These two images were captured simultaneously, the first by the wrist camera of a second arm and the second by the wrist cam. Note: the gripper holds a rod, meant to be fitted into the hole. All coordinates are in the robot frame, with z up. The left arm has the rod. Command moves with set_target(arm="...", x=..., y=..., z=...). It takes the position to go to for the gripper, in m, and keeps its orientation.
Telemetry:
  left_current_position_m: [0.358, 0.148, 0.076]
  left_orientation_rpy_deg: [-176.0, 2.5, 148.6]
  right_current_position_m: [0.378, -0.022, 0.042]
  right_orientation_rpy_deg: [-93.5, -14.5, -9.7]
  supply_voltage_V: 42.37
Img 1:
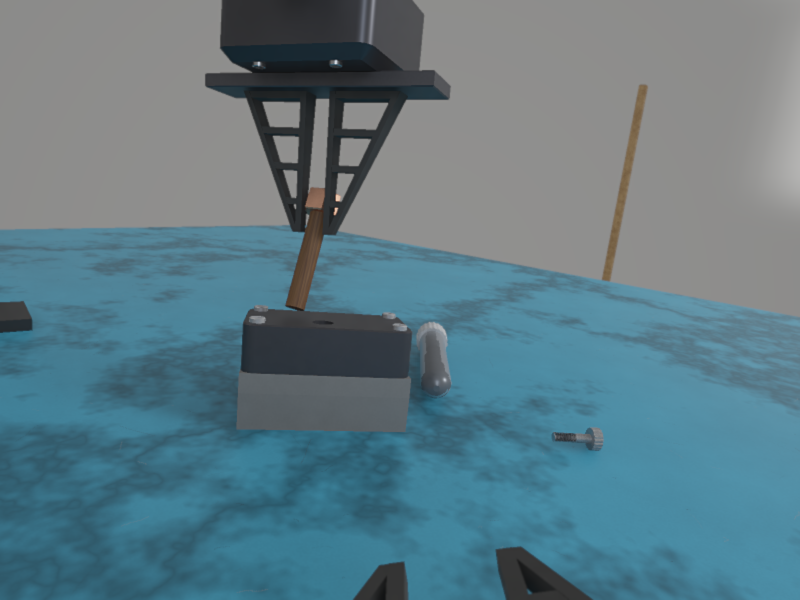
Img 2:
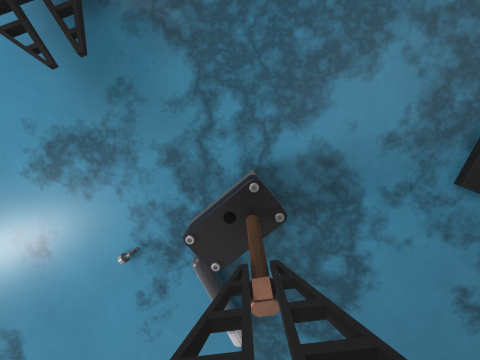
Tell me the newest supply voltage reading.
42.37 V
